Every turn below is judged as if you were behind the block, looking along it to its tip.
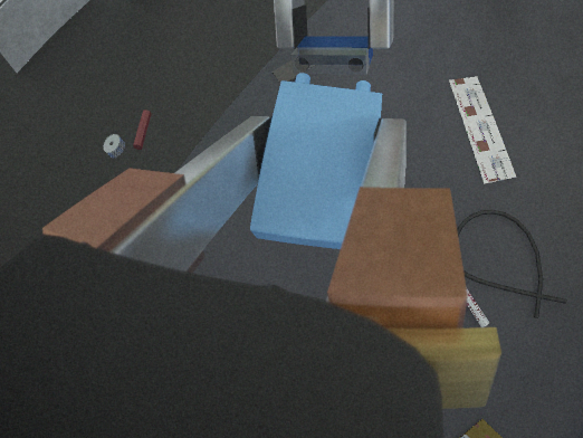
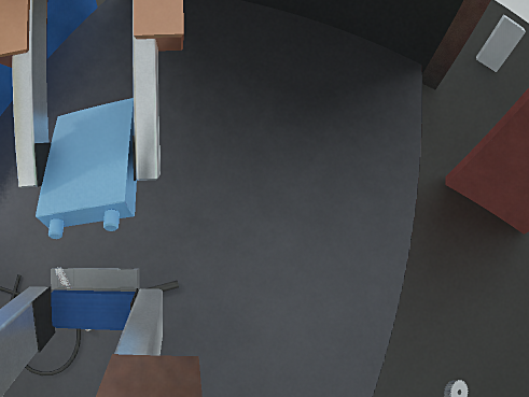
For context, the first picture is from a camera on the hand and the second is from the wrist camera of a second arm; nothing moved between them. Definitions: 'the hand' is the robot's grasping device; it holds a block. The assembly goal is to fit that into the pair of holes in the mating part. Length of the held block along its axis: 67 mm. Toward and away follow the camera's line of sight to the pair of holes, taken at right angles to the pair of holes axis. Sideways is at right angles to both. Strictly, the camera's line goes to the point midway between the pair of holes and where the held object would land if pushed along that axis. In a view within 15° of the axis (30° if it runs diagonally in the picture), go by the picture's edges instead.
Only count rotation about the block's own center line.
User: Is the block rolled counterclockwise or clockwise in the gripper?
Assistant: Clockwise
